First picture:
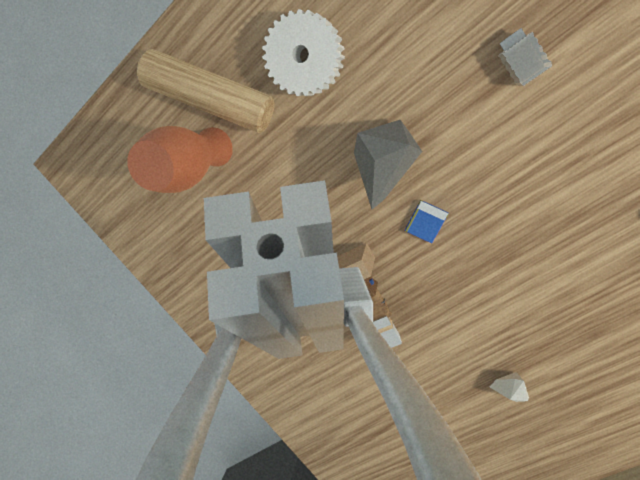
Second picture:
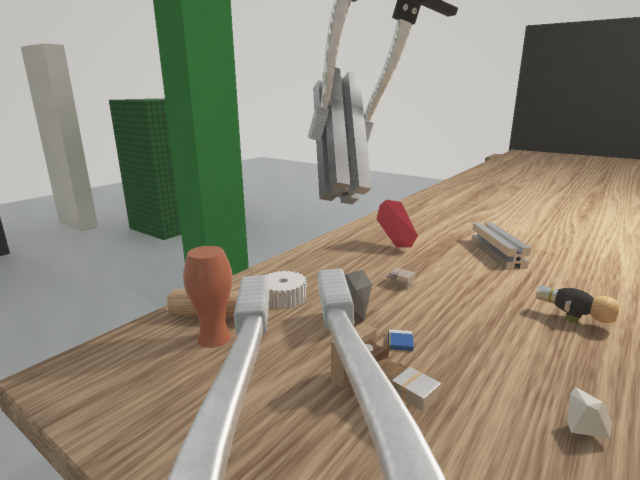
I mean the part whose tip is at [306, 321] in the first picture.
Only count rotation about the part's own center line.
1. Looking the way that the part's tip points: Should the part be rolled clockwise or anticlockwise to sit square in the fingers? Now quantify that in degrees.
clockwise, 2.5°
